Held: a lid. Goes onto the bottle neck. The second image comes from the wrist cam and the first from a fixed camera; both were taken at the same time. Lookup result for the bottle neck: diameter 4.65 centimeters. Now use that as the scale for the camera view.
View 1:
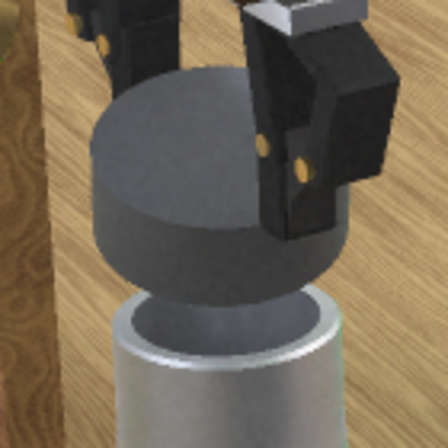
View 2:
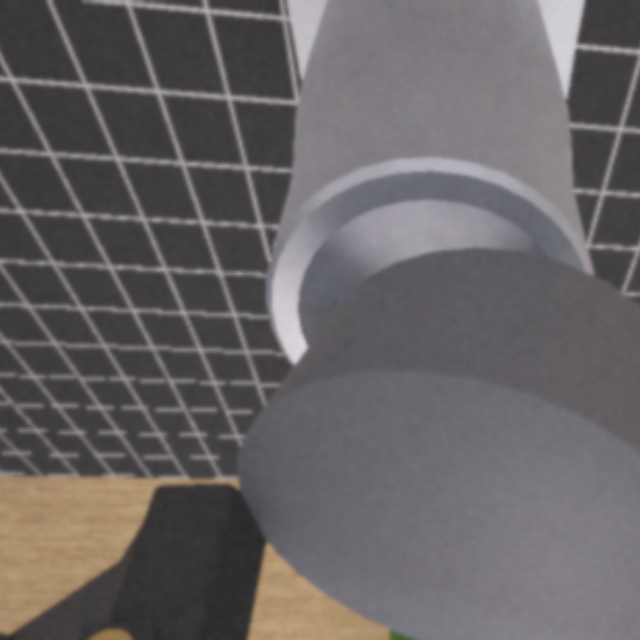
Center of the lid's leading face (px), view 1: (220, 223)
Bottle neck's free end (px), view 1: (226, 315)
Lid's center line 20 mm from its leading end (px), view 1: (220, 145)
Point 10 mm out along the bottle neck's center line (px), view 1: (224, 270)
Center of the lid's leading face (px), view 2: (497, 436)
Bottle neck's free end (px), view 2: (434, 332)
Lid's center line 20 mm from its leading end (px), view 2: (460, 558)
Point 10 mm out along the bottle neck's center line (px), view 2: (434, 382)
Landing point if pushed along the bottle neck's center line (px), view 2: (491, 352)
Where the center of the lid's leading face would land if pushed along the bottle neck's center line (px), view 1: (223, 297)

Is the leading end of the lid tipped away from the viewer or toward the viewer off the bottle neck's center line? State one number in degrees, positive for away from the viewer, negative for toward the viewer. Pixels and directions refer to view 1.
17

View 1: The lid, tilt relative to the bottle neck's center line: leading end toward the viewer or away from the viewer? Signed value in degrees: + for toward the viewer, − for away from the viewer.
-17

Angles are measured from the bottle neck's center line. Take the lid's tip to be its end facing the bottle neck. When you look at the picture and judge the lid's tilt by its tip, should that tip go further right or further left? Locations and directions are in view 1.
The tip should go further right.

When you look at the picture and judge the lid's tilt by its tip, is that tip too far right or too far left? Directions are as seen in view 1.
The tip is too far left.

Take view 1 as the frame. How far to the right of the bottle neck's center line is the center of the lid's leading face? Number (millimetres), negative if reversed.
0

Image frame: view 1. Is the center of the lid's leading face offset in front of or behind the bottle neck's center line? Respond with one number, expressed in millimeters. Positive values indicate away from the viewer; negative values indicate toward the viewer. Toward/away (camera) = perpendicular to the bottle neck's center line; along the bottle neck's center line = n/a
9
